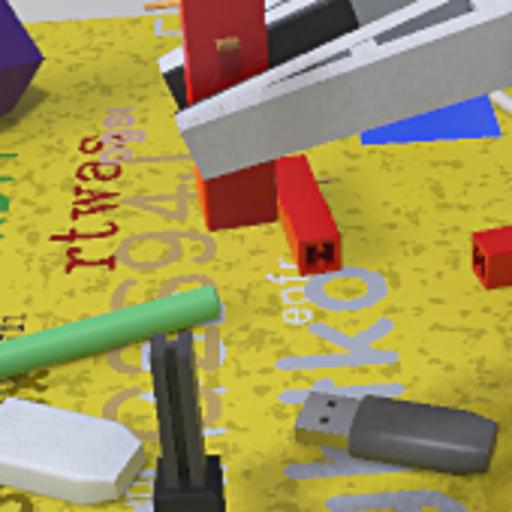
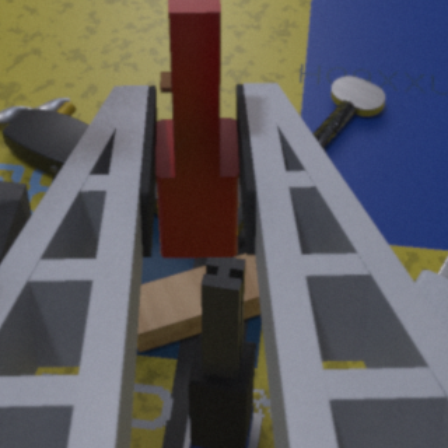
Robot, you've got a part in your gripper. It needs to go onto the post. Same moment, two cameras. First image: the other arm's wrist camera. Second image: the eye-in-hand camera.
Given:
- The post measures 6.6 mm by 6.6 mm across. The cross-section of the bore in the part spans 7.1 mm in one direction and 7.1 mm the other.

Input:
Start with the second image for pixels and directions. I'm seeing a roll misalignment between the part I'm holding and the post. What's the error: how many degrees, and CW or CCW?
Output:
12° CCW

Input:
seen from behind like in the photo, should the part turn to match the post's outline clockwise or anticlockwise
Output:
clockwise

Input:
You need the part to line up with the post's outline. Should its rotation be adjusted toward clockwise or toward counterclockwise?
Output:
It should be adjusted toward clockwise.

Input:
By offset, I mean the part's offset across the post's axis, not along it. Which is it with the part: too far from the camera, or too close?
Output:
Too close to the camera, 11.9 mm.

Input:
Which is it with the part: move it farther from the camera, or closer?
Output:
Move it farther from the camera, 11.9 mm.

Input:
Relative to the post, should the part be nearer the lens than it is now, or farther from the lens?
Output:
Farther

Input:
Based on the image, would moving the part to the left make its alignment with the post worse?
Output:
Yes

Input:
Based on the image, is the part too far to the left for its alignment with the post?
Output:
Yes

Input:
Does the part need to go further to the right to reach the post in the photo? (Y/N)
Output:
Y
